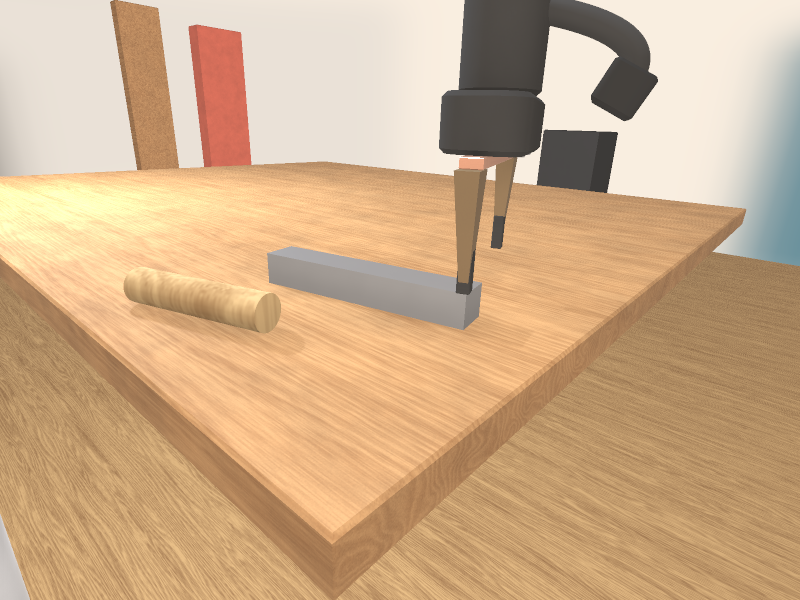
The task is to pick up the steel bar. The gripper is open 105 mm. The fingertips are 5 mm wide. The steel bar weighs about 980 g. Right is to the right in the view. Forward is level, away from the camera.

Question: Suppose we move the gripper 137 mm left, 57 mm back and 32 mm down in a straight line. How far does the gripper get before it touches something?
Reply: About 63 mm
